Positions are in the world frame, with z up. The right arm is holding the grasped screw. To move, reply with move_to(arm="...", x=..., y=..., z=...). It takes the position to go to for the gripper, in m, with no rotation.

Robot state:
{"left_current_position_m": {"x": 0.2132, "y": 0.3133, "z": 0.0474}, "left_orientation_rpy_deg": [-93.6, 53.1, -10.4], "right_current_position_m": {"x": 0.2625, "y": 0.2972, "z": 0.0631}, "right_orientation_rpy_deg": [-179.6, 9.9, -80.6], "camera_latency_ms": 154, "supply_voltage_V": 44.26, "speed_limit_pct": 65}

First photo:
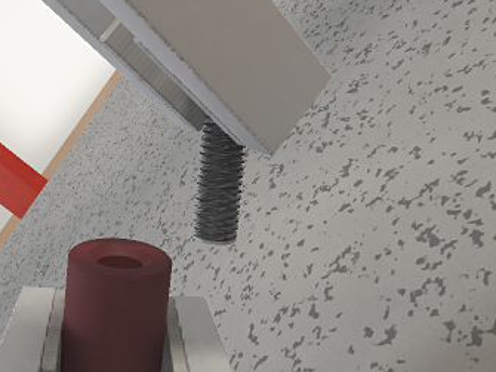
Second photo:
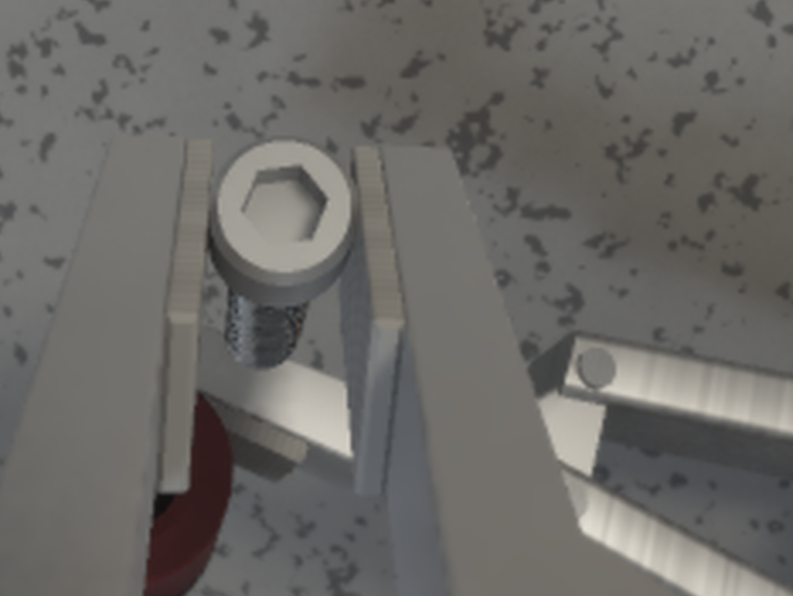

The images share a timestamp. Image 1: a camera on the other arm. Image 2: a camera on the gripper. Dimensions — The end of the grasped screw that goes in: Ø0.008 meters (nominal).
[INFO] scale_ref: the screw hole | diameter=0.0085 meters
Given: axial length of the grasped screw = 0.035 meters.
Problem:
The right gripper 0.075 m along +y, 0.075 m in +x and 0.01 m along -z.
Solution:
move_to(arm="right", x=0.3375, y=0.3722, z=0.0531)
